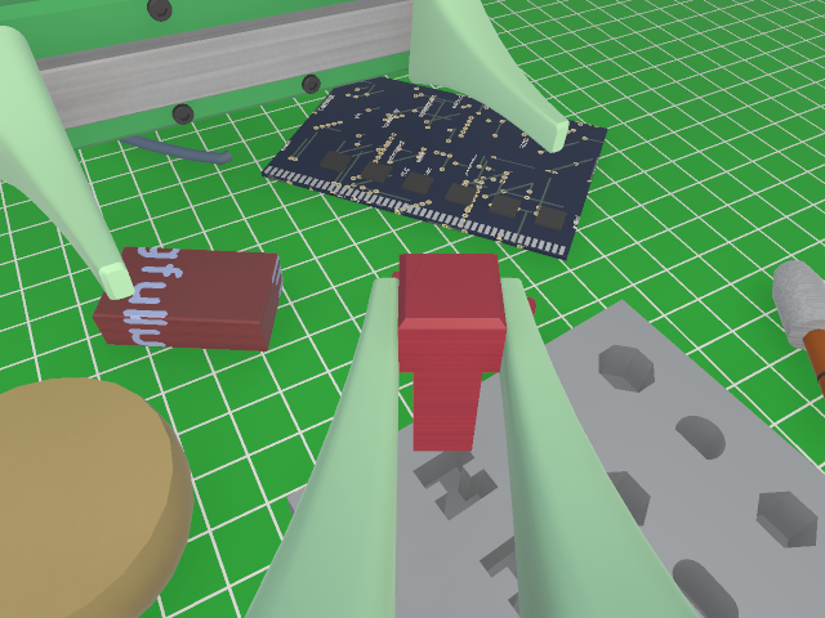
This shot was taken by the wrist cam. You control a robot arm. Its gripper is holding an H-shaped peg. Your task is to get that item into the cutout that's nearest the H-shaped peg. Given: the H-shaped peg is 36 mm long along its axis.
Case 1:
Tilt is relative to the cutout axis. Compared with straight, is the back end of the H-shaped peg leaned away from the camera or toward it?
Away from the camera

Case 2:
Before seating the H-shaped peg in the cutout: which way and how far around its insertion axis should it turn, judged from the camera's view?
counterclockwise 34°

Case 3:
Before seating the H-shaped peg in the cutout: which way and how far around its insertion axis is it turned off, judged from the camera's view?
clockwise 34°

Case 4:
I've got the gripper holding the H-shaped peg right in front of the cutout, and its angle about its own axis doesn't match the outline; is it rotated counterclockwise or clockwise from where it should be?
It's rotated 34° clockwise from where it should be.

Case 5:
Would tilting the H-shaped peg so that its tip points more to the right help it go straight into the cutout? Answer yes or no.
no

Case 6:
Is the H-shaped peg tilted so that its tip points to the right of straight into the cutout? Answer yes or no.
yes

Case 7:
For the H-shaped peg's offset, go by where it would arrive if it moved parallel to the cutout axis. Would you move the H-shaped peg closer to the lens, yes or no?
Yes

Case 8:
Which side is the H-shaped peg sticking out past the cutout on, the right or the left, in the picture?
left

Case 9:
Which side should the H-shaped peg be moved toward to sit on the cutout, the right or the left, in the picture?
right

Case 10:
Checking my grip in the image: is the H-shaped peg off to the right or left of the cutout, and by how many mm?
Left, 3.9 mm
